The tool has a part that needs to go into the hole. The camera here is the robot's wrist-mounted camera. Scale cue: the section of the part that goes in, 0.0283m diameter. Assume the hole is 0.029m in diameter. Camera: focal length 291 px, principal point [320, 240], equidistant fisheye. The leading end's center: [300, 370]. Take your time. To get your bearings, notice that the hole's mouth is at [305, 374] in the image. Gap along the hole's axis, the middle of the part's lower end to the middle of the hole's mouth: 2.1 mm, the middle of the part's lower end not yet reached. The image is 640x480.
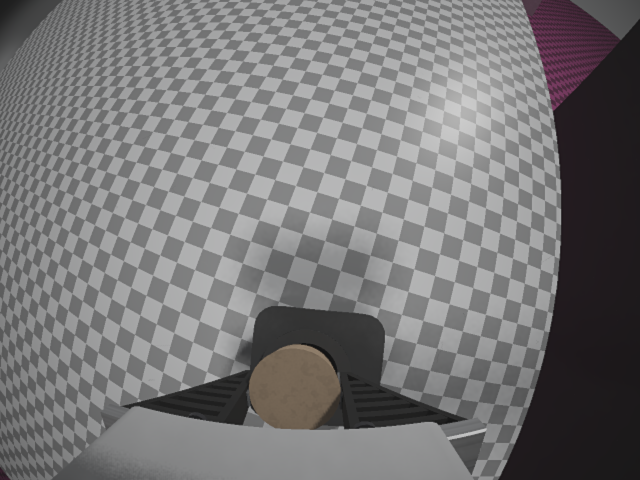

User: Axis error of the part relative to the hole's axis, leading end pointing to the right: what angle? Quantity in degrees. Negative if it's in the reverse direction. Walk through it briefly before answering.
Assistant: Leading end at [300, 370]
30 mm back along its center line: [295, 388]
If it were straight, that would be at [295, 388]
The difference has a component of 0.0 px to the right
At about 2.96 px/mm, that's 0.0 / 2.96 = 0.0 mm
Its tail end leans asin(0.0 / 30) = 0° that way
So: 0

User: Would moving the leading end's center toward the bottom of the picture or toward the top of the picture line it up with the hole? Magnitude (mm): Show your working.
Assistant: Leading end at [300, 370], hole at [305, 374]
Gap along the axis ≈ 2.1 mm
Pushed straight in, it lands at [301, 369]
Its miss has a component of 4.6 px toward the top of the picture
Scale that way ≈ 2.12 px/mm
Offset = 4.6 / 2.12 = 2.2 mm
So: Down, 2.2 mm
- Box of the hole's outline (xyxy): [273, 343, 337, 404]
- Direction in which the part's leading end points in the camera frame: [0.00, 0.23, 0.97]
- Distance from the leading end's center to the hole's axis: 2.8 mm
